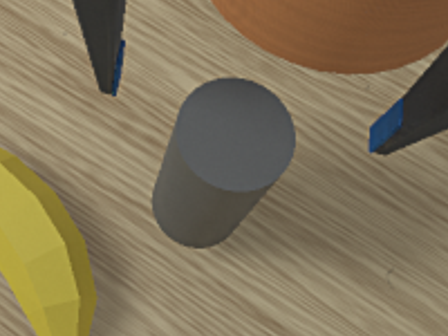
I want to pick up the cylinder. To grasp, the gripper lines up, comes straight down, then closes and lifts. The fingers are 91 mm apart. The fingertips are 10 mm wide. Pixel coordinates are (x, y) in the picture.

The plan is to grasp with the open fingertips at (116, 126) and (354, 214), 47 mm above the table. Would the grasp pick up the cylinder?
Yes
